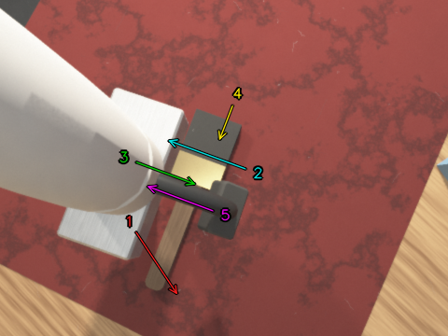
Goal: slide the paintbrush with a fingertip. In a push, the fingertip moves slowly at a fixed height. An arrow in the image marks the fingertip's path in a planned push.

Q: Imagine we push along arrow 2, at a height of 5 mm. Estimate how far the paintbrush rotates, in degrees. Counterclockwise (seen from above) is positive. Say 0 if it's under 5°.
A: 37
